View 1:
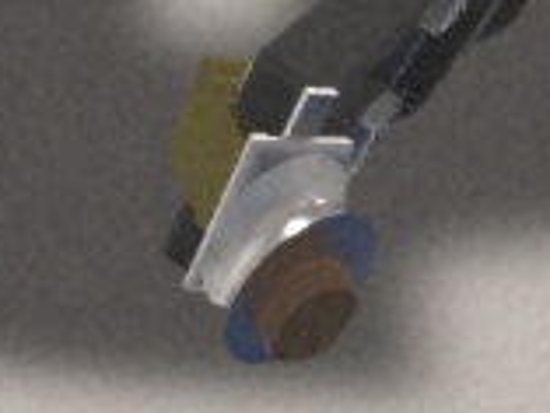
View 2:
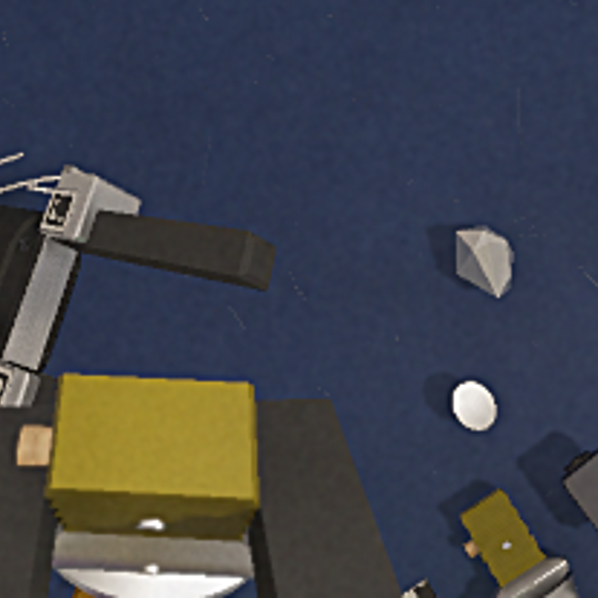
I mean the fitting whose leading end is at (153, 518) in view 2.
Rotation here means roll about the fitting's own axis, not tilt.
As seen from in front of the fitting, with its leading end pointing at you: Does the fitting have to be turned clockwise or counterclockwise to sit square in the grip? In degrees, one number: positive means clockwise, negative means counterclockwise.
4
